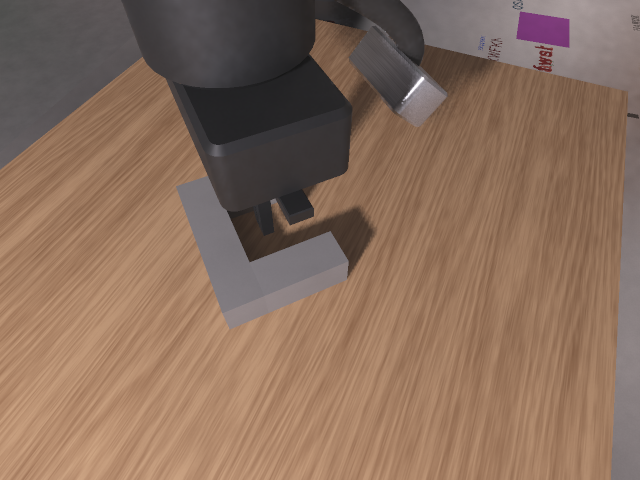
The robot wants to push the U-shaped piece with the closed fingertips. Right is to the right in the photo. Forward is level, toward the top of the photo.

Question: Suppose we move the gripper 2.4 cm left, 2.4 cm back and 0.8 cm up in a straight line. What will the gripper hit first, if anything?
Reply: The U-shaped piece
